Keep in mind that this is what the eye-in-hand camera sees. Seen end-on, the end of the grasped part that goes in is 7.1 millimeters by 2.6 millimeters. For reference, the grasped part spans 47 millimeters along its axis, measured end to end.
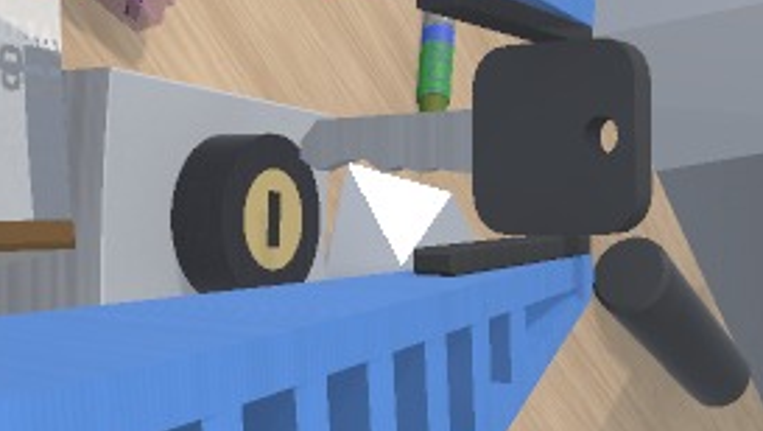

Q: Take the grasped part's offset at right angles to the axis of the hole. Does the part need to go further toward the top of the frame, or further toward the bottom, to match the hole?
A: Further toward the bottom
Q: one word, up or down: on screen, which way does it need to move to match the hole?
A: down
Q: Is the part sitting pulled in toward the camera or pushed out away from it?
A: Pulled in toward the camera, 4.1 mm.
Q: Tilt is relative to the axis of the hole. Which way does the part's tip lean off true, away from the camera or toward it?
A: Away
